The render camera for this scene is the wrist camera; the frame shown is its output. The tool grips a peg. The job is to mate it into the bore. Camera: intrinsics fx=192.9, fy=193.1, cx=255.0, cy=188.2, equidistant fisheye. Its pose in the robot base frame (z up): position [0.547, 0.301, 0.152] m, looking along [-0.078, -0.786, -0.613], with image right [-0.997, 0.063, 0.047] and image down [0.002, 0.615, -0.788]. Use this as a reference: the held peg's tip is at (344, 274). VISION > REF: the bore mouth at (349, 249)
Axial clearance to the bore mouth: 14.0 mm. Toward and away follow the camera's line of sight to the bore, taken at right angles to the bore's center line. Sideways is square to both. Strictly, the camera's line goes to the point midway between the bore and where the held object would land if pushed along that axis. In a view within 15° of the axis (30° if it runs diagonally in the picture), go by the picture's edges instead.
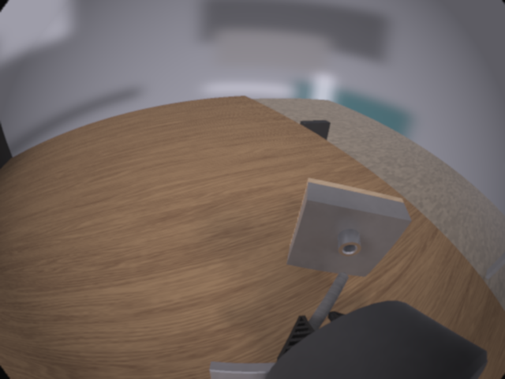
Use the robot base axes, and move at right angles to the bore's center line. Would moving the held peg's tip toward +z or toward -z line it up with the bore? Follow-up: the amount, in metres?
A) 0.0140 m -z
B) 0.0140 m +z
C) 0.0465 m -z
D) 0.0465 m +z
B
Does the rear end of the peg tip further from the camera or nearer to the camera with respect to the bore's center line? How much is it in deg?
10° nearer
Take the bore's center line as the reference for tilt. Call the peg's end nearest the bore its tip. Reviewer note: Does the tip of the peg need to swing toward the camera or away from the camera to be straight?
The tip needs to swing 10° toward the camera.
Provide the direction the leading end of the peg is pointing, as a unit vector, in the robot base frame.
[-0.70, -0.72, 0.02]
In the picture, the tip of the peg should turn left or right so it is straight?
left
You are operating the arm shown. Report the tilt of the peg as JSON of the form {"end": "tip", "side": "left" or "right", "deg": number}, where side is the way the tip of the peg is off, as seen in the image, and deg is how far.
{"end": "tip", "side": "right", "deg": 24}
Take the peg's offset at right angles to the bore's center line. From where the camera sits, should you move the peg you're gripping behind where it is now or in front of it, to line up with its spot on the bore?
In front
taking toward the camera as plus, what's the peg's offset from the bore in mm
-13.1 mm
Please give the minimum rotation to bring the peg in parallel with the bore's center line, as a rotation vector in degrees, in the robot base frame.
[1, 0, 26]
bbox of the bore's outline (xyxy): [343, 245, 356, 253]
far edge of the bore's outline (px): (349, 253)
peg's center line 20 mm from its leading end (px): (332, 295)
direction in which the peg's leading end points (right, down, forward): [0.65, -0.46, 0.61]
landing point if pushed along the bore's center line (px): (343, 259)
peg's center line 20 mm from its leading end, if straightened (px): (343, 298)
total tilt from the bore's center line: 26°
